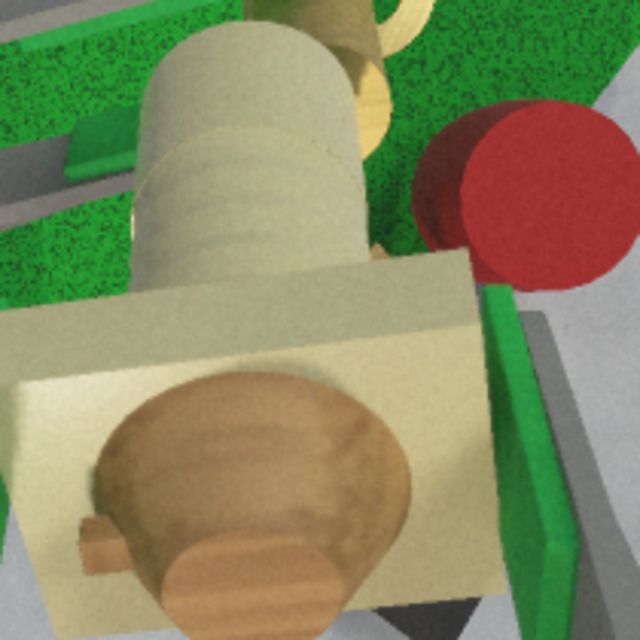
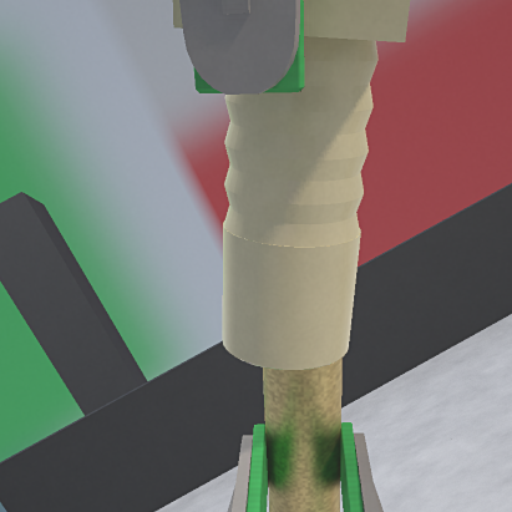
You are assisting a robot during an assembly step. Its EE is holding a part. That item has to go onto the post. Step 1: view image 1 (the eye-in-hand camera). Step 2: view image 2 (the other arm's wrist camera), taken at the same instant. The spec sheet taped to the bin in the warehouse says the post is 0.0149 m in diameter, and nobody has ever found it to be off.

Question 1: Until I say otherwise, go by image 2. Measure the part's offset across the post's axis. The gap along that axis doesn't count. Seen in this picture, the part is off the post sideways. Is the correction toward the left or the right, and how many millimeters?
Toward the right, 2.9 mm
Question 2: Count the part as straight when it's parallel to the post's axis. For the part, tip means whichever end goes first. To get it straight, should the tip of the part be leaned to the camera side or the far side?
Lean it 1.9° to the camera side.
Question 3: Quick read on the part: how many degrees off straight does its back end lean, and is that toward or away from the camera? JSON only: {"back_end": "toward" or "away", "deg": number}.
{"back_end": "toward", "deg": 1.9}
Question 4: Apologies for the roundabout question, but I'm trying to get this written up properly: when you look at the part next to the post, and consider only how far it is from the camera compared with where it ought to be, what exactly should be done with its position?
Move it farther from the camera
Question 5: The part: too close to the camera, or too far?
Too close
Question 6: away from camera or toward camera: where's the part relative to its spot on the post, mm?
toward camera, 6.8 mm
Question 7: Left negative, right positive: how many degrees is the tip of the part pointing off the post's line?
-4.5°
